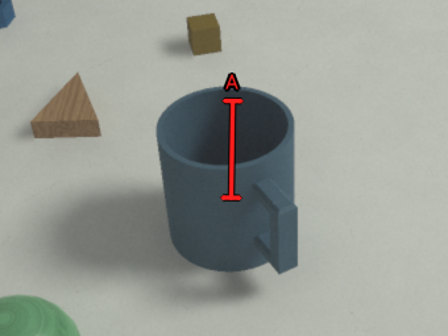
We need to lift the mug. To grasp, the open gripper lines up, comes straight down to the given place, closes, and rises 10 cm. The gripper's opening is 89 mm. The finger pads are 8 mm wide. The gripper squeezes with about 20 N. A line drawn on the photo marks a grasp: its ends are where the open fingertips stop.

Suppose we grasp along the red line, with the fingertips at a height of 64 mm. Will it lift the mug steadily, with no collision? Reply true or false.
true
